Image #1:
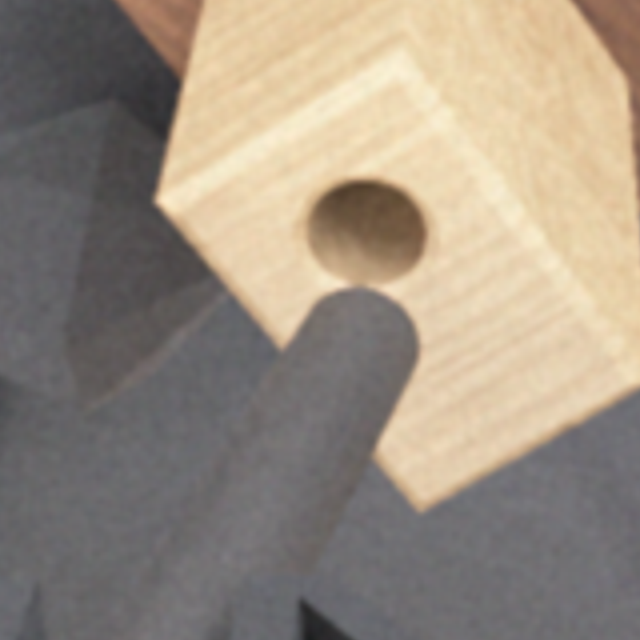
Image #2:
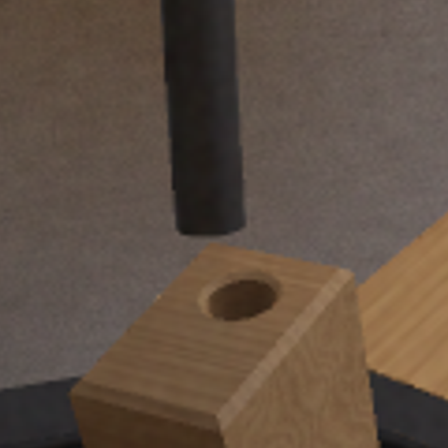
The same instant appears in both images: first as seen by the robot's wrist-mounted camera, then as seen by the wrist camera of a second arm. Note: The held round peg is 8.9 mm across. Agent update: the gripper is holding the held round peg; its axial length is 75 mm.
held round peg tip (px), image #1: [360, 343]
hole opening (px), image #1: [366, 239]
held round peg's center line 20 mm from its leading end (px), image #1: [298, 452]
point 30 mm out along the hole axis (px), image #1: [345, 456]
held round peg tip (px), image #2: [210, 224]
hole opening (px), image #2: [240, 295]
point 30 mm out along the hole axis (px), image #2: [203, 92]
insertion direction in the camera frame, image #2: [0.05, 0.80, 0.59]
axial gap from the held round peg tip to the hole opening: 11.8 mm
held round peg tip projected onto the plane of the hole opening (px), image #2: [225, 301]
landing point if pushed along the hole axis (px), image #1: [367, 264]
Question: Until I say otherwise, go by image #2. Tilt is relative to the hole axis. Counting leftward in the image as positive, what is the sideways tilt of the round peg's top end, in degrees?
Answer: -6°
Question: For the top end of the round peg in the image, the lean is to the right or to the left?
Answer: right
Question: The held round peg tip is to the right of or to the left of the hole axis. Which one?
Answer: left
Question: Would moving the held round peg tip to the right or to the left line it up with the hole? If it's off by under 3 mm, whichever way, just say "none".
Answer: none
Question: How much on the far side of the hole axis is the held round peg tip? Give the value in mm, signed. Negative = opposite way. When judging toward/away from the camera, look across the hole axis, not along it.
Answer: -0.8
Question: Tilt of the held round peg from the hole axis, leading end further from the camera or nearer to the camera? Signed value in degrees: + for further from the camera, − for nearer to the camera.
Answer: -12
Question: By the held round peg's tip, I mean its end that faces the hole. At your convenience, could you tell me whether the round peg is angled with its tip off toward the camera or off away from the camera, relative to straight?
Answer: Toward
